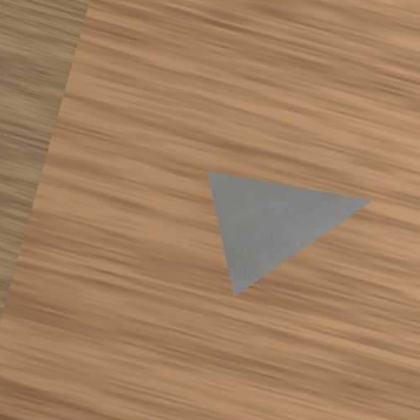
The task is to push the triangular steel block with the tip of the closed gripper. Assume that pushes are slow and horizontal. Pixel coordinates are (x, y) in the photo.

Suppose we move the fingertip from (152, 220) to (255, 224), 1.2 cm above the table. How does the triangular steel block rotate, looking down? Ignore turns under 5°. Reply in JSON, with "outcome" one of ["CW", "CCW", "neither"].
{"outcome": "neither"}
